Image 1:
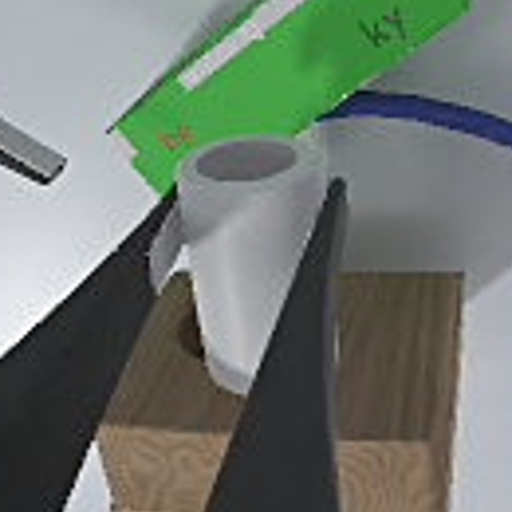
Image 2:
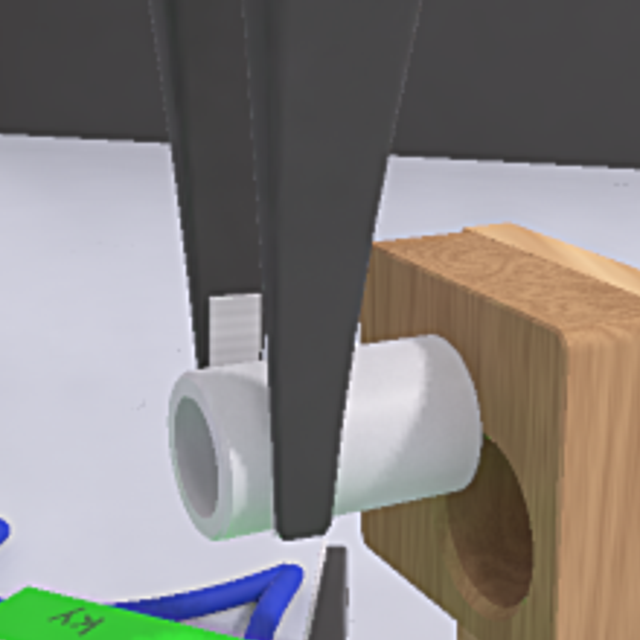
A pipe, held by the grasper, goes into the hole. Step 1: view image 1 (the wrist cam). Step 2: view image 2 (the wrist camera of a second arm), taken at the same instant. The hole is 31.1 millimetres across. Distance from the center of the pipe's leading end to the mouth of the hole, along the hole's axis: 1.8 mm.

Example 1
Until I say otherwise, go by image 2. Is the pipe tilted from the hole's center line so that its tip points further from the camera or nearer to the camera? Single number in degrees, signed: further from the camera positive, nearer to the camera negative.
0

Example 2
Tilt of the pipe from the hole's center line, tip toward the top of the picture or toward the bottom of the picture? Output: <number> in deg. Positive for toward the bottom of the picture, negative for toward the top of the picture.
0

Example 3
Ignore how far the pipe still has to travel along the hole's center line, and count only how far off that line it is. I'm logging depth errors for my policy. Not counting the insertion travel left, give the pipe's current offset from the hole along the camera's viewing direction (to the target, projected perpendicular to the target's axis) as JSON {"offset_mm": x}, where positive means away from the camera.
{"offset_mm": 2.8}

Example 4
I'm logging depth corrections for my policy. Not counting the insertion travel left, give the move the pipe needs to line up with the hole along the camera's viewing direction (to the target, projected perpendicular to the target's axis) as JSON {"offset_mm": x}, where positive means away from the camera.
{"offset_mm": -2.8}

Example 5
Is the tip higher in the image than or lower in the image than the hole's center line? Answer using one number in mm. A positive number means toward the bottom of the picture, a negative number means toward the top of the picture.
-20.6

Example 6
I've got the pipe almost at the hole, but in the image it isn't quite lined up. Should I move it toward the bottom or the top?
bottom
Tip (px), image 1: [273, 357]
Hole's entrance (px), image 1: [242, 319]
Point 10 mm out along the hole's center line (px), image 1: [236, 282]
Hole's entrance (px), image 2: [479, 523]
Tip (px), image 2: [440, 413]
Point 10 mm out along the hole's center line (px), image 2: [430, 535]
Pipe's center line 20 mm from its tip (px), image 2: [339, 431]
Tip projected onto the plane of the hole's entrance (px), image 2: [449, 411]
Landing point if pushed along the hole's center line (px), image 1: [274, 364]

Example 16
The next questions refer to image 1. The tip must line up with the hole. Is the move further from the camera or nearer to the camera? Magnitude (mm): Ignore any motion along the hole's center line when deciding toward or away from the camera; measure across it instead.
20.1 mm further

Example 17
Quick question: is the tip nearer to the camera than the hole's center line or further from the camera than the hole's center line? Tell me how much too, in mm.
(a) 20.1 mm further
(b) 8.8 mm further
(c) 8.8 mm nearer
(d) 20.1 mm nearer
d

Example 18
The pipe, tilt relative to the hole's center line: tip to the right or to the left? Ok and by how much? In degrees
0 degrees
